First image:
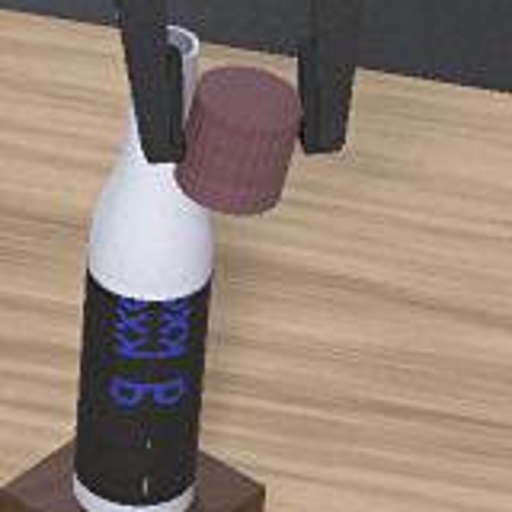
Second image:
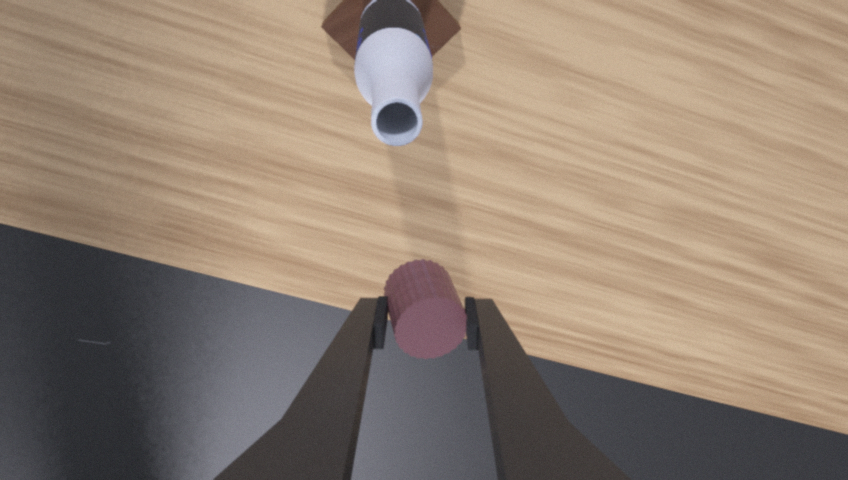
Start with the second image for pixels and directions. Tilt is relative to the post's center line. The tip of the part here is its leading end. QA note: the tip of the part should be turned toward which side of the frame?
Right

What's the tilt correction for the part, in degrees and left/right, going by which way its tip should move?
8° right

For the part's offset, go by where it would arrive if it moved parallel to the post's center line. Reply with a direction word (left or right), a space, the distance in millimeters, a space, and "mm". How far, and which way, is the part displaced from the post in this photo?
right 1.9 mm

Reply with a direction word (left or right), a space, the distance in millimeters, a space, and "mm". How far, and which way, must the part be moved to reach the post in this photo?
left 1.9 mm

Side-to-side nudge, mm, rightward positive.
-1.9 mm

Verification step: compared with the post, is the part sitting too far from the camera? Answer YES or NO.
YES
